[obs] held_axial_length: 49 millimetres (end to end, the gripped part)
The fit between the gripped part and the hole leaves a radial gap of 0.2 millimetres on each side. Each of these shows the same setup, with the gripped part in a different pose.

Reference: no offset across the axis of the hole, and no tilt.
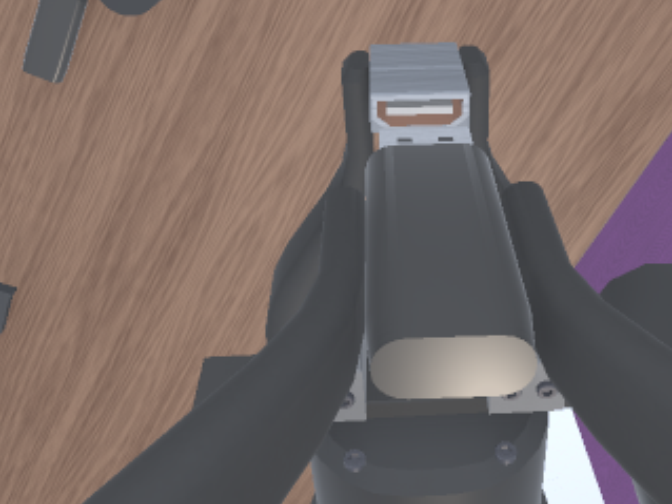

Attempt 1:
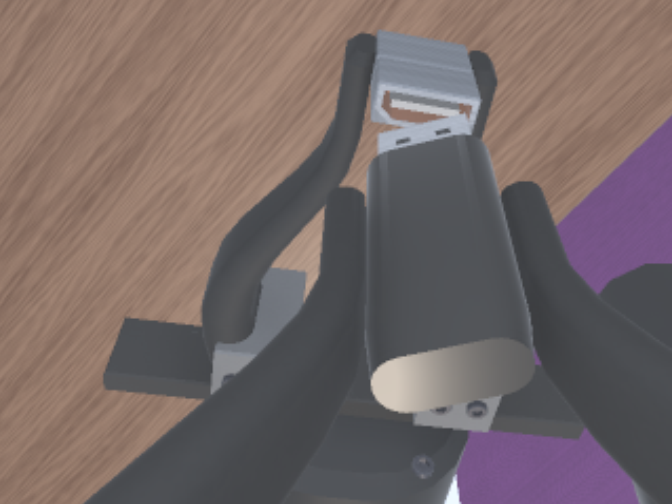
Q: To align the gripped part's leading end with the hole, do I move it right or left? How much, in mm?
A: Right, 0.7 mm
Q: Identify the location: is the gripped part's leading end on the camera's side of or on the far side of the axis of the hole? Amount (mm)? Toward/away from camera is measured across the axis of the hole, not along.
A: Far side, 1.8 mm
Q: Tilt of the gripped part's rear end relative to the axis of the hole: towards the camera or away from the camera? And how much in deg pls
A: Away, 1.4°
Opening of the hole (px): (425, 111)
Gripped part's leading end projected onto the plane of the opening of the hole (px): (422, 121)
